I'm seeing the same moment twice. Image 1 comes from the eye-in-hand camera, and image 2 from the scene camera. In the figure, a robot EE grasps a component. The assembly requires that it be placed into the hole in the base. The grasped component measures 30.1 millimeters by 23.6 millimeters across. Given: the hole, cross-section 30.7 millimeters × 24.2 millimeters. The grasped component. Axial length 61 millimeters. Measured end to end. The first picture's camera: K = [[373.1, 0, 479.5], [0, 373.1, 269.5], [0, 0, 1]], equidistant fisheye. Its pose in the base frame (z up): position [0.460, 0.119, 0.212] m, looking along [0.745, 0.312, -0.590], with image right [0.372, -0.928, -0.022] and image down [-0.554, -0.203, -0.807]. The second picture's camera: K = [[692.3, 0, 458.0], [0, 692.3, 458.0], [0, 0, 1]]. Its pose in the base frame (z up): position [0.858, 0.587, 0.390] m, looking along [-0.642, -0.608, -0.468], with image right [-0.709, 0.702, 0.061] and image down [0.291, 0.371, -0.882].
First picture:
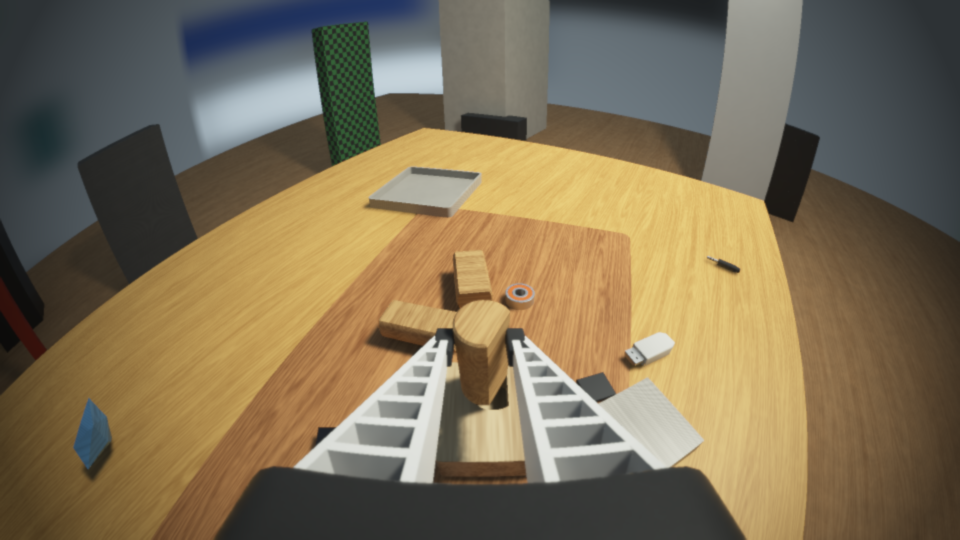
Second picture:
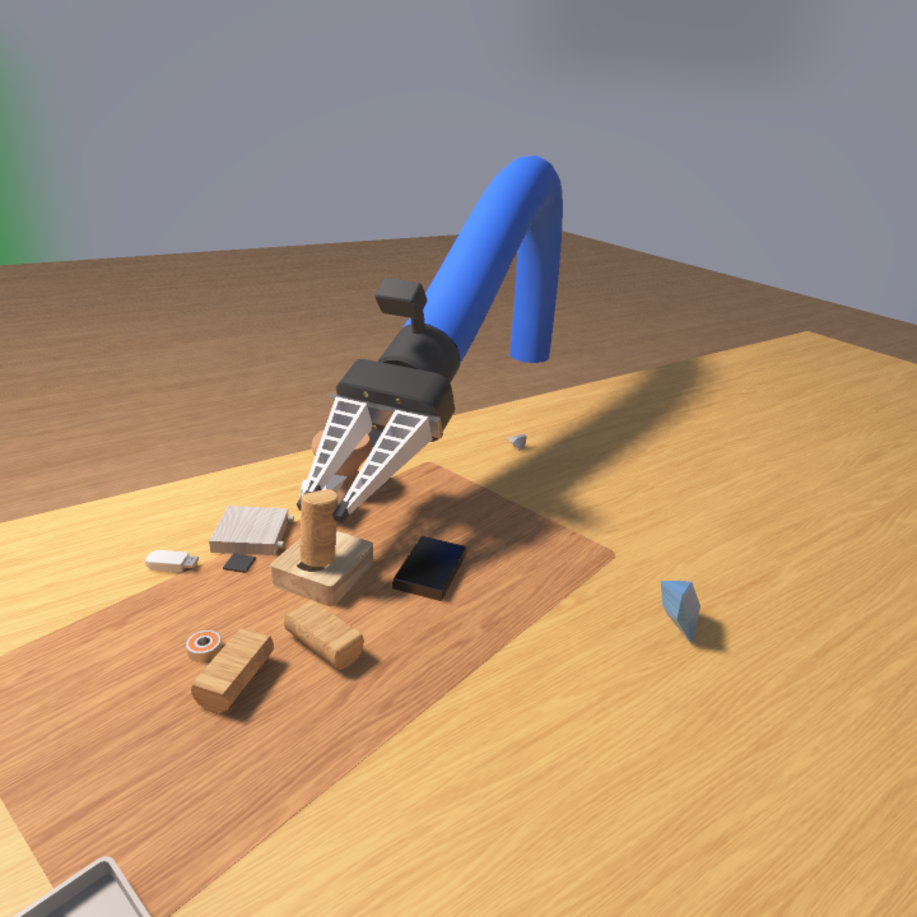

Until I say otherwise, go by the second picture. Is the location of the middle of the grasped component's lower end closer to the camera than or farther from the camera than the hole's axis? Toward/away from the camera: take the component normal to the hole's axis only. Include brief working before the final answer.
The second picture: lower end at (317, 558), hole at (313, 560)
The first picture: lower end at (485, 384), hole at (493, 389)
Let g be the gap along the axis, d the offset away from the second picture's camera, and s the offset to the right in the second picture
s ≈ 3.7 mm
In the second picture it looks 2.1 mm out along the axis: 0.81 g + 0.59 d = 2.1
In the first picture it looks 2.8 mm out along the axis: 0.58 g - 0.65 d - 0.49 s = 2.8
Solving: g = 4.7 mm, d = -2.9 mm
Answer: closer

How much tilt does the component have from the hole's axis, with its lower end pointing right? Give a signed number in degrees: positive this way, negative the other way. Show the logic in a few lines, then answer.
Lower end at (317, 558)
50 mm back along its center line: (319, 506)
If it were straight, that would be at (315, 509)
The difference has a component of 4.2 px right
At about 1.23 px/mm, that's 4.2 / 1.23 = 3.4 mm
Its back end leans asin(3.4 / 50) = 4° that way, so its lower end points left
Answer: -4

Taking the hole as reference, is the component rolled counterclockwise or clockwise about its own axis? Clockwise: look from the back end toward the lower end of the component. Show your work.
Across its lower end, its midline runs from (303, 562) to (331, 554)
Matched to the hole, that would run from (308, 565) to (326, 551)
So it's rolled about 28° clockwise
Answer: clockwise

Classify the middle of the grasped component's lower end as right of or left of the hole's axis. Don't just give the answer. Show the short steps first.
Lower end at (317, 558), hole at (313, 560)
Gap along the axis ≈ 4.7 mm
Pushed straight in, it lands at (317, 562)
Its miss has a component of 4.3 px right
Scale that way ≈ 1.18 px/mm
Offset = 4.3 / 1.18 = 3.6 mm
Answer: right

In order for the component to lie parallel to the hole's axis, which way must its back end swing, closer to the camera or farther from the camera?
closer
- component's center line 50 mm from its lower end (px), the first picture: (483, 334)
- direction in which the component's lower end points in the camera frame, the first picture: [0.03, 0.74, 0.67]
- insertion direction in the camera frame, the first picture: [0.02, 0.81, 0.59]
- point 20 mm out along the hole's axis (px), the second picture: (312, 542)
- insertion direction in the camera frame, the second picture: [-0.06, 0.88, 0.47]
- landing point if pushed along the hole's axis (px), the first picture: (486, 389)

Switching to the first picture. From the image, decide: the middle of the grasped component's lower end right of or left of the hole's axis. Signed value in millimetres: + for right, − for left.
-4.6

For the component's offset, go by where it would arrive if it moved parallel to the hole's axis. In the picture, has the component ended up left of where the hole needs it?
Yes
